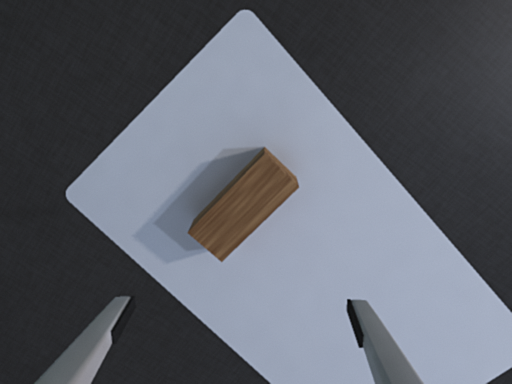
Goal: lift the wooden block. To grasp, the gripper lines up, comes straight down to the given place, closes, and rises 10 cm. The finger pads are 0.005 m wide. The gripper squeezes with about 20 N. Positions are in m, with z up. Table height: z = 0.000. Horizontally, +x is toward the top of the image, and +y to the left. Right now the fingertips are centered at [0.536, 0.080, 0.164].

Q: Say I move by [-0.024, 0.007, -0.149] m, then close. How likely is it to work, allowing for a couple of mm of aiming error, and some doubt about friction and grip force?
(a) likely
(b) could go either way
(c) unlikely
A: a

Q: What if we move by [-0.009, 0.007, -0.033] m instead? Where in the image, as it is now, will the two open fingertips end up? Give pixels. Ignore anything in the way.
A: [144, 279] and [318, 281]

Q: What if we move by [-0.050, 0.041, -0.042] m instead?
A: [93, 336] and [250, 339]

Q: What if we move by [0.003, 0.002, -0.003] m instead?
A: [132, 290] and [340, 293]

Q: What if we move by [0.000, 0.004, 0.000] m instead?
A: [126, 301] and [337, 304]
